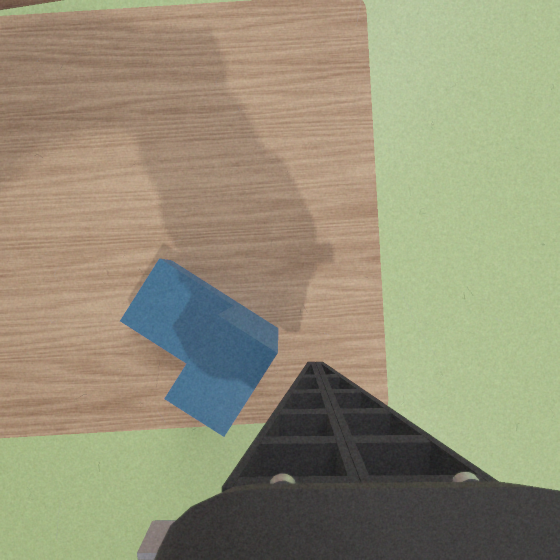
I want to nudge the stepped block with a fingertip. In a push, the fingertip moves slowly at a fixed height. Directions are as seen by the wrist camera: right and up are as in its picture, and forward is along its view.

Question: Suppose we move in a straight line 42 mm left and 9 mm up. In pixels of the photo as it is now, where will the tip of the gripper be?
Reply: [231, 356]

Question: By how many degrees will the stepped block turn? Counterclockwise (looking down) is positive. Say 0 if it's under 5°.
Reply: 0

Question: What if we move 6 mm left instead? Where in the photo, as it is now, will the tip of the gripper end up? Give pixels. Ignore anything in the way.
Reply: [302, 373]

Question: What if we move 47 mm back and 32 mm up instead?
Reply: [341, 331]

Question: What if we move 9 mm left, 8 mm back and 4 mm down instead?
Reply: [298, 389]
